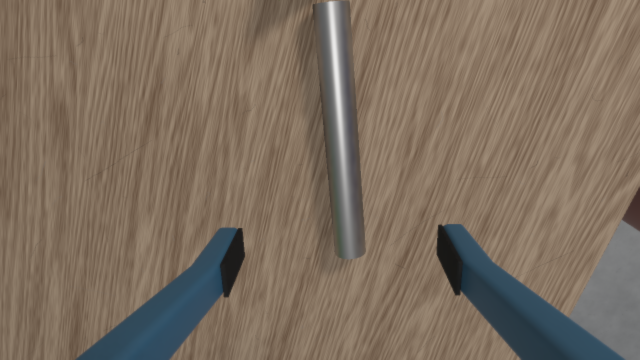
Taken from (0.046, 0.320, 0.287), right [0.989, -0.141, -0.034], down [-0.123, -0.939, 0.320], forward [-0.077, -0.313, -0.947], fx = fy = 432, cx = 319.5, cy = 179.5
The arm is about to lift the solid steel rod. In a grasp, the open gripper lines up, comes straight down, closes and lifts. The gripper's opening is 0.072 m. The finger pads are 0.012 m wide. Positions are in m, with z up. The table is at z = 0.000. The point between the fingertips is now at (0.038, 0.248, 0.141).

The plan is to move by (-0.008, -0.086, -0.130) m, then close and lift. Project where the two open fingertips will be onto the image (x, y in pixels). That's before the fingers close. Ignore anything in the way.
(292, 267) and (392, 266)

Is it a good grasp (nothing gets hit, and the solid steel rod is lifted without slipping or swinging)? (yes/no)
no

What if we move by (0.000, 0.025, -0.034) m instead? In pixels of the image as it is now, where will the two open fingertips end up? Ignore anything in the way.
(248, 155) and (416, 151)

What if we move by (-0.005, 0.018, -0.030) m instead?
(237, 173) and (406, 170)

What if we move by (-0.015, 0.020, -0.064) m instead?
(232, 152) and (376, 148)

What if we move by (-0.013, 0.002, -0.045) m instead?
(236, 197) and (388, 194)
